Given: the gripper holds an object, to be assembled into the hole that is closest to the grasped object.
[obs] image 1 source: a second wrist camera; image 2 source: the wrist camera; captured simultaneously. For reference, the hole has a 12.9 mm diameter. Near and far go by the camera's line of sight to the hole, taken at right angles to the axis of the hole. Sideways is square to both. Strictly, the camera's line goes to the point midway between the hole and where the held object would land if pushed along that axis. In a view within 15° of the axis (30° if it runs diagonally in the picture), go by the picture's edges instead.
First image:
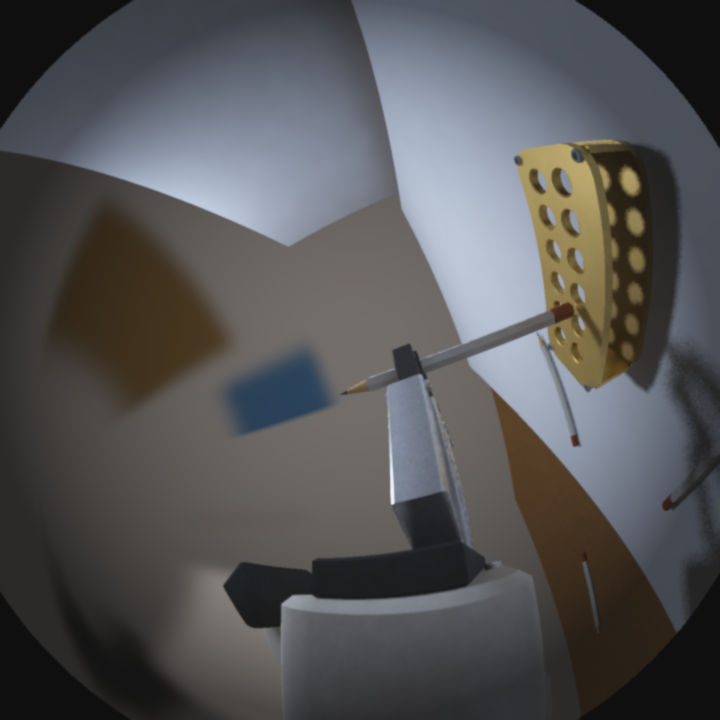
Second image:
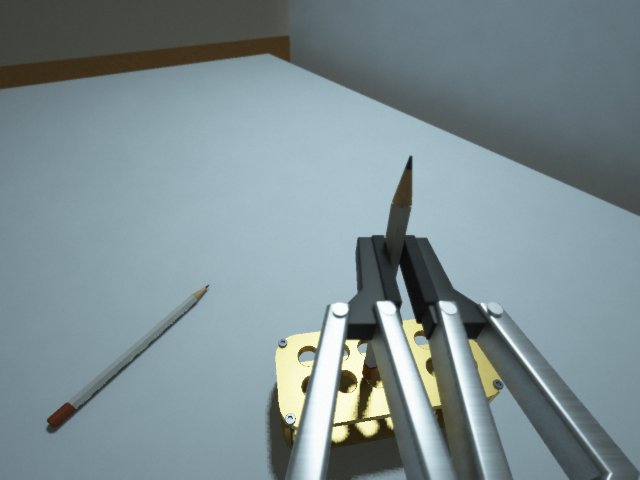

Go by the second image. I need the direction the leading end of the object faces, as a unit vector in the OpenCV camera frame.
[-0.01, 0.78, 0.63]

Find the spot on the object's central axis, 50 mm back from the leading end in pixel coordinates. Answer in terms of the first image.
[492, 340]

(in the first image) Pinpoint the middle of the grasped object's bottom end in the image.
[571, 308]

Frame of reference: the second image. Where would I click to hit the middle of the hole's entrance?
[377, 376]

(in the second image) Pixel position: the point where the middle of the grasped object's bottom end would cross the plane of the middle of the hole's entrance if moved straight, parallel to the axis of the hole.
[367, 378]

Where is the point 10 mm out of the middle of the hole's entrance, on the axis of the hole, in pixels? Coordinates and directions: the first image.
[564, 301]

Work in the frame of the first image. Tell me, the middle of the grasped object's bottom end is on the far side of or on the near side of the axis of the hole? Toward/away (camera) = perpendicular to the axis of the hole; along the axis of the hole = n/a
far side

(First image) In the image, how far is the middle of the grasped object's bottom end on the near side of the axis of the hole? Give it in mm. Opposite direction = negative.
-3.5

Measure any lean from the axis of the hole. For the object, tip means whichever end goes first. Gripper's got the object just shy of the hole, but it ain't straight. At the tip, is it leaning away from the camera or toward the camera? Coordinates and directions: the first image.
Toward

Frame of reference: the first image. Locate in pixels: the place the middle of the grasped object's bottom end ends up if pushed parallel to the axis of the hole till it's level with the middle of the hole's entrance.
[578, 305]

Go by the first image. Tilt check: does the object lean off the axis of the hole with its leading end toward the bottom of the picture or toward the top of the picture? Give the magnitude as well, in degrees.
down, 1°

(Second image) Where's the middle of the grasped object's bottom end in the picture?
[368, 374]

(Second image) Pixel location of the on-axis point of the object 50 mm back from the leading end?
[379, 321]

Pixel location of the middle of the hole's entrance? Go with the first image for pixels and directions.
[577, 296]

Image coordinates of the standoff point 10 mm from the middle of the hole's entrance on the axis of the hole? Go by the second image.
[379, 368]

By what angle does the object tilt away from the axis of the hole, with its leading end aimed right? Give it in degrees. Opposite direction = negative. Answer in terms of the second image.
3

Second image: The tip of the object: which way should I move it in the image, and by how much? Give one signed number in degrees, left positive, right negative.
3°
